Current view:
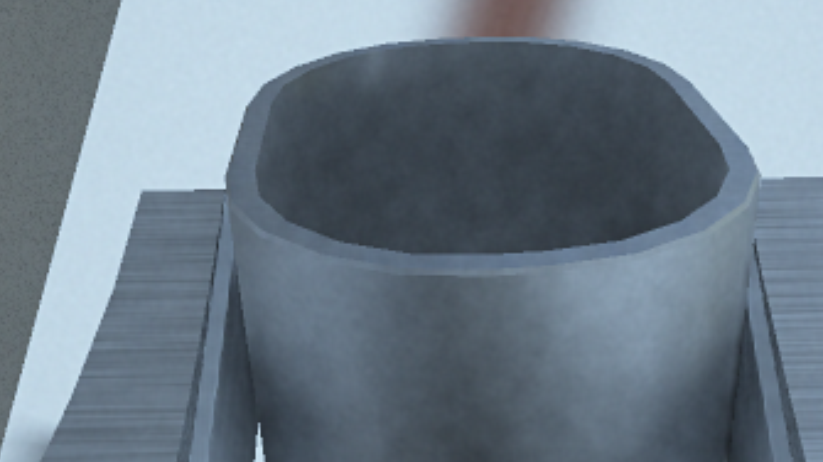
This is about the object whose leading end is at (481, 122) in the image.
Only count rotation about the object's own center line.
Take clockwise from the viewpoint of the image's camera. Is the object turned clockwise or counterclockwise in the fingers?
counterclockwise
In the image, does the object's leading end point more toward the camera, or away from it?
toward
